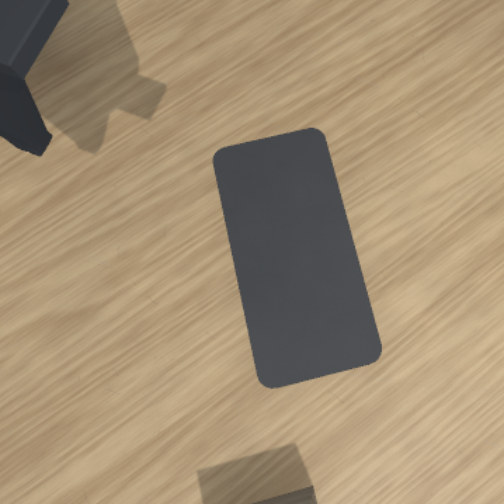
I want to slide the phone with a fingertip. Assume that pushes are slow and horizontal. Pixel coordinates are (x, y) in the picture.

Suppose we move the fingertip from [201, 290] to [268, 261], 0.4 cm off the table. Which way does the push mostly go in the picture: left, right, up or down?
right

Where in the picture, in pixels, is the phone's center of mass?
[293, 251]

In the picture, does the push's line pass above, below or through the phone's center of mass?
Through it

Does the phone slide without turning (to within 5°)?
Yes.
